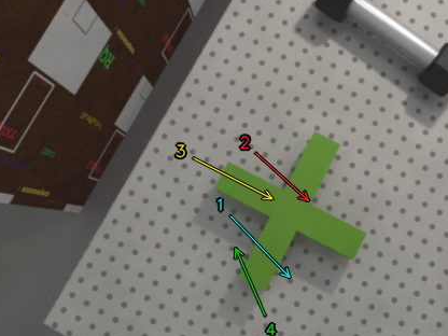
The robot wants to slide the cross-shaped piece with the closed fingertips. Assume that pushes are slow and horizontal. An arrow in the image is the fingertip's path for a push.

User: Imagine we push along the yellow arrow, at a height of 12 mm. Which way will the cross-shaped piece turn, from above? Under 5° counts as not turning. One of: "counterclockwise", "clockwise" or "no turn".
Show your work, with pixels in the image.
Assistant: The push goes from (193, 158) to (272, 198).
In the image, it goes mostly right.
The center of mass is at (289, 211).
The push's line passes through the center of mass.
Pushing right, through the center of mass, slides it with almost no turn.
Answer: no turn
